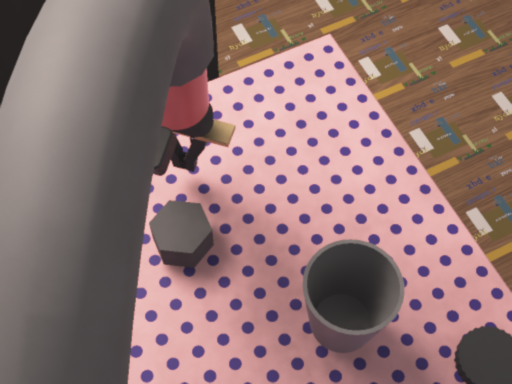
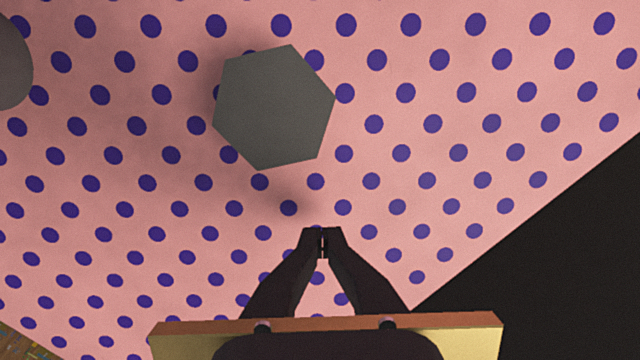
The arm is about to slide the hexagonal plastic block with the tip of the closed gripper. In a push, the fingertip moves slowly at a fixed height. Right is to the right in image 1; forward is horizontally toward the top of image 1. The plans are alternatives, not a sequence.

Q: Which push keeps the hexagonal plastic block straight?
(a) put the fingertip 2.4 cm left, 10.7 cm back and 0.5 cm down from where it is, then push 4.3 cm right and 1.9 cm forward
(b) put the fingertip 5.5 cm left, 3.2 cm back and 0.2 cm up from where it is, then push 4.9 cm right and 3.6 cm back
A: (b)
